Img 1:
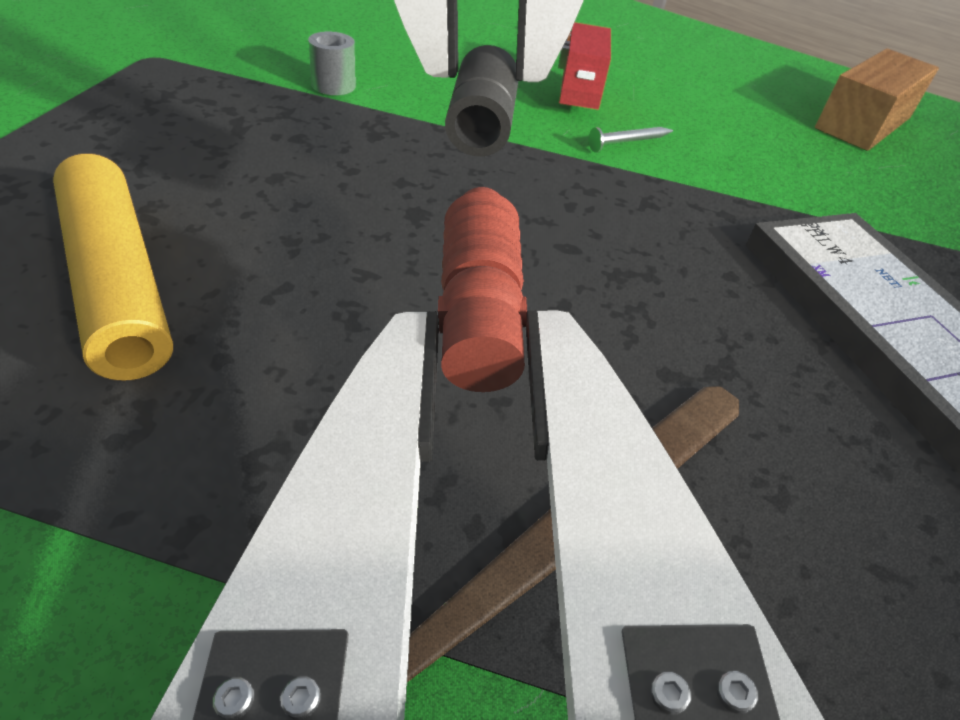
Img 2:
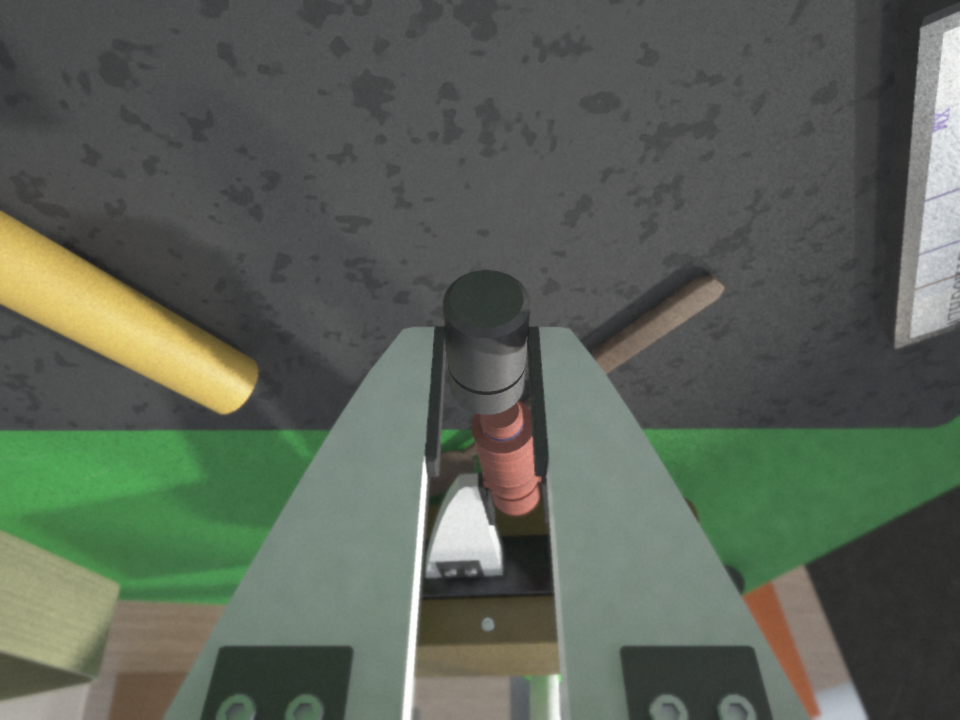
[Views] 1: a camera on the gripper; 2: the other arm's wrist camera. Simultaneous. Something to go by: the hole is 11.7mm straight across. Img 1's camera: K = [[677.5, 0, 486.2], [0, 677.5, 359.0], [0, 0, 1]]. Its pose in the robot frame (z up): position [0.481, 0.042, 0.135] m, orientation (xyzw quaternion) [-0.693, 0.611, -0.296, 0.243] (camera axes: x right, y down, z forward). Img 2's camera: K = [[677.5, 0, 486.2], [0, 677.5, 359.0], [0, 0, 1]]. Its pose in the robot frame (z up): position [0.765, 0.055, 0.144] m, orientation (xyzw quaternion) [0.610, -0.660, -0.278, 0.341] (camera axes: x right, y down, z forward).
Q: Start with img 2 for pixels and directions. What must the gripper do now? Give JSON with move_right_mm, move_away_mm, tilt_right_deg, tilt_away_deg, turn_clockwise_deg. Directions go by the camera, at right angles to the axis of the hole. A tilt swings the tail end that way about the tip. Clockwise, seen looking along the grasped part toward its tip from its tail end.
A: {"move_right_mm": -3.3, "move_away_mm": -6.4, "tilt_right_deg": -7, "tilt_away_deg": 1, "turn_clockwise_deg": 0}
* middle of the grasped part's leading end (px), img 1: (481, 205)
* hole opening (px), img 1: (477, 127)
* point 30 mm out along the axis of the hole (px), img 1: (462, 196)
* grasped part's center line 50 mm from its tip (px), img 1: (483, 363)
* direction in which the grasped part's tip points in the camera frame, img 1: [-0.01, -0.74, 0.67]
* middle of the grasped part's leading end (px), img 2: (500, 411)
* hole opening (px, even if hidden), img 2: (486, 382)
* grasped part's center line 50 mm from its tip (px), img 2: (515, 491)
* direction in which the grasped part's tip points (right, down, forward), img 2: [-0.11, -0.57, -0.81]
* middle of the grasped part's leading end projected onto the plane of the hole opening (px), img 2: (501, 359)
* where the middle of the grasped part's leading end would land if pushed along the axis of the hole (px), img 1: (491, 150)
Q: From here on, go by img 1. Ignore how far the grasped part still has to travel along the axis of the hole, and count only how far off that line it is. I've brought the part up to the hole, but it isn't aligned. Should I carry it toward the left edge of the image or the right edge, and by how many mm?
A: The left edge, 4.6 mm
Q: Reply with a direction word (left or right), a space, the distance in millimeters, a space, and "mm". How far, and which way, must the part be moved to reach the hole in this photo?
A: left 4.6 mm
